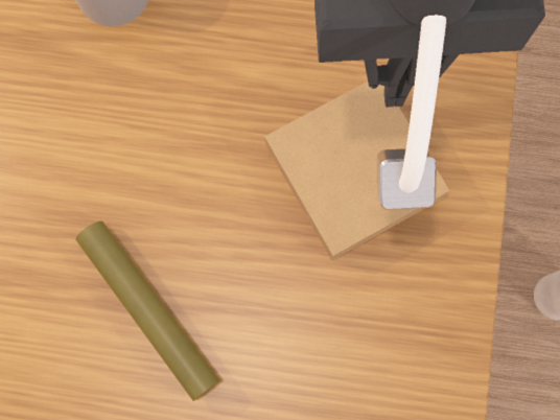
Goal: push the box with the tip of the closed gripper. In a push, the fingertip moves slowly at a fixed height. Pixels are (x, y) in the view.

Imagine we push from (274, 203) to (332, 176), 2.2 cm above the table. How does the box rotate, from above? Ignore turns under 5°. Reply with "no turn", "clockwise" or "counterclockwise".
no turn

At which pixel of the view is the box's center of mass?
(355, 167)
